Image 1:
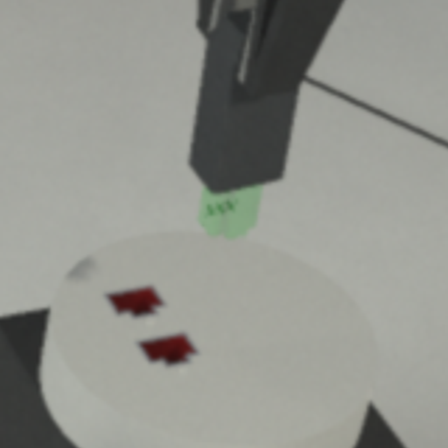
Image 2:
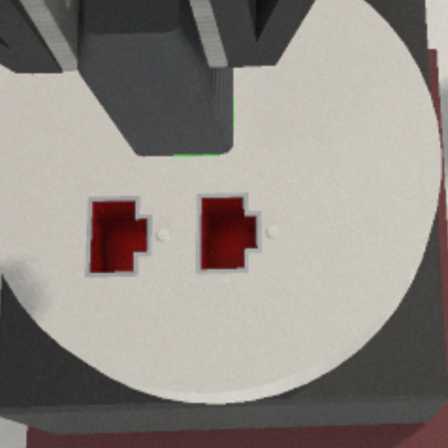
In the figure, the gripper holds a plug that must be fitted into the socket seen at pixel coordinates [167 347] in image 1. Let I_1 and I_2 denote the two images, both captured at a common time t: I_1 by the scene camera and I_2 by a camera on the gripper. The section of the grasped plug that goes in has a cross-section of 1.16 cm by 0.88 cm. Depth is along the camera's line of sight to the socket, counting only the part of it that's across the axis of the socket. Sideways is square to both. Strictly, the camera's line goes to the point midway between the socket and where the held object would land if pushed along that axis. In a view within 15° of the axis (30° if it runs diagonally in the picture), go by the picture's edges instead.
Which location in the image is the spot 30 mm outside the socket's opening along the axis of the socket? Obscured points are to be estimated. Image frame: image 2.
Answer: [203, 186]

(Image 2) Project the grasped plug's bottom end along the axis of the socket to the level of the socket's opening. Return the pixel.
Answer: [220, 182]

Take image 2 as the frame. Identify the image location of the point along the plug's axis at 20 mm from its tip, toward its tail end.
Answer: [179, 77]

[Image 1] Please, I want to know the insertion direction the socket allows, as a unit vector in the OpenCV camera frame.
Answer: [-0.06, 0.72, 0.70]

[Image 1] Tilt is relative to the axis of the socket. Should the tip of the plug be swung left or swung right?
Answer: It should be swung left.

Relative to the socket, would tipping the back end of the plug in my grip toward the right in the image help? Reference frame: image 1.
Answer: Yes

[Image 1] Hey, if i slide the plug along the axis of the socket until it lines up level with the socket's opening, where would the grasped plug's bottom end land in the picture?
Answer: [199, 340]

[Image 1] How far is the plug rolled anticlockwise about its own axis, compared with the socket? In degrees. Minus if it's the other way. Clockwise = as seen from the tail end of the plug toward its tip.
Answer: 0.2

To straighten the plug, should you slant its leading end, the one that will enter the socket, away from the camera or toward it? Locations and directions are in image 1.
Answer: toward

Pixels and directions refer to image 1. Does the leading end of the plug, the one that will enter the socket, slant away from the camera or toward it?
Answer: away

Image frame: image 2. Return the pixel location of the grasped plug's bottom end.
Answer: [196, 117]

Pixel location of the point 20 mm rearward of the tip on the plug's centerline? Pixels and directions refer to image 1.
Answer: [238, 154]

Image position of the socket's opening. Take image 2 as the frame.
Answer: [222, 232]

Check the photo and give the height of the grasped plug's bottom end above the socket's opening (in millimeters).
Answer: 35

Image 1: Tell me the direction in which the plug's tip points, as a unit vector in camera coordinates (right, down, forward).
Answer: [-0.01, 0.70, 0.71]

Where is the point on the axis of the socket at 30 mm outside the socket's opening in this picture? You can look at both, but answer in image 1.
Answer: [189, 249]

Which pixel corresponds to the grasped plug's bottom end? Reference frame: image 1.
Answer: [226, 224]

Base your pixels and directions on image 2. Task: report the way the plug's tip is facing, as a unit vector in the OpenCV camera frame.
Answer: [-0.01, 0.29, 0.96]

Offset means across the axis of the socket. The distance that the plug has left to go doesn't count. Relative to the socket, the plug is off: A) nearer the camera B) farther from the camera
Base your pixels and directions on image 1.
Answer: B

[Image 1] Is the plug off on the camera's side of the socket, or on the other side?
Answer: the other side

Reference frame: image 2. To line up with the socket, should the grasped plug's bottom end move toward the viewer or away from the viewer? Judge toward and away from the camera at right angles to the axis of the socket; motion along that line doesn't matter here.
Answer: Toward

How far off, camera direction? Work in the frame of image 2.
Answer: 8 mm too far from the camera.
